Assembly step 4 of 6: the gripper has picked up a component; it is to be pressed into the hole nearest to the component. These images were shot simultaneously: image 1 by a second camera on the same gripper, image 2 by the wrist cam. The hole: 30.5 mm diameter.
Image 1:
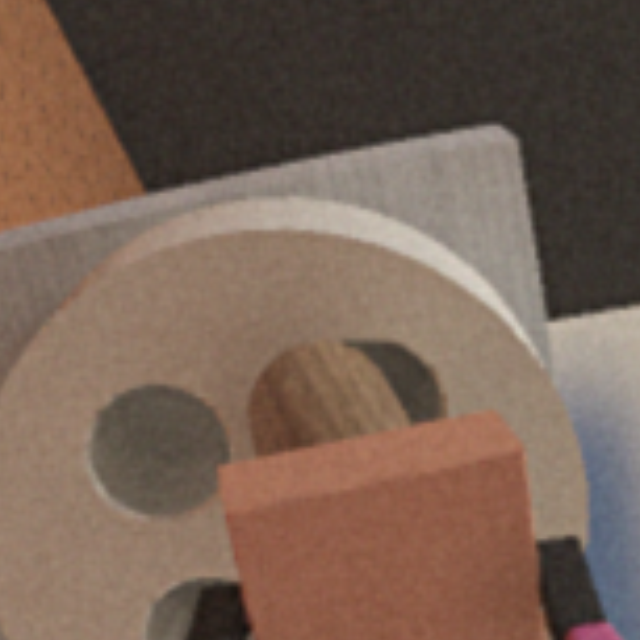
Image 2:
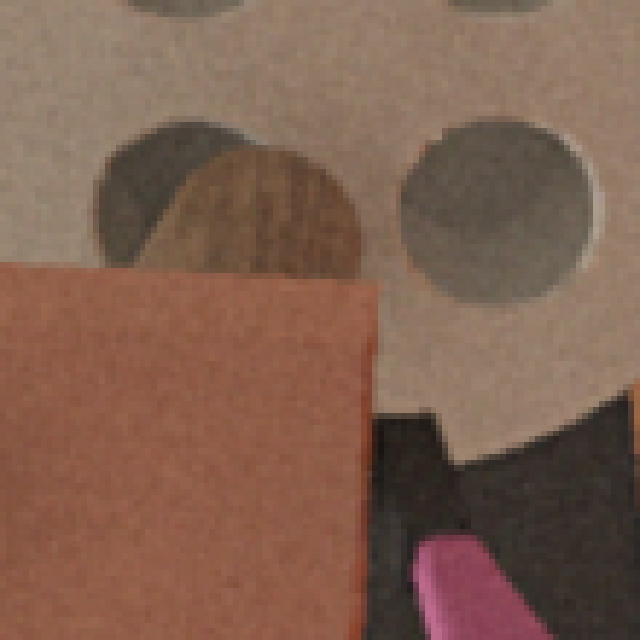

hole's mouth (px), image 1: [370, 411]
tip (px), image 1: [319, 410]
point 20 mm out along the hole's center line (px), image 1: [374, 444]
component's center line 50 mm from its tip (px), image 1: [356, 503]
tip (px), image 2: [263, 242]
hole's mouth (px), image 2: [194, 220]
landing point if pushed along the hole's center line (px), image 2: [263, 237]
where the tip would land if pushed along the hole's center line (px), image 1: [319, 407]

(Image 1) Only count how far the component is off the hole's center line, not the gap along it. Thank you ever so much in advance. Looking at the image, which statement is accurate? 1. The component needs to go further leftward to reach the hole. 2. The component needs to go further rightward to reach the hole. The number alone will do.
2

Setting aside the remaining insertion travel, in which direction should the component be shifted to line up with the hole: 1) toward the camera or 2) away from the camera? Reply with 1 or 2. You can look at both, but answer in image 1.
2

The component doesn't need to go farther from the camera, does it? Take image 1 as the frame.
Yes, it does.

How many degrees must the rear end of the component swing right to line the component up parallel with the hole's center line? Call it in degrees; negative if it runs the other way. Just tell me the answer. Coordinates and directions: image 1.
-7

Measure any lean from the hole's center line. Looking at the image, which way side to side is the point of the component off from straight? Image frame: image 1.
Left
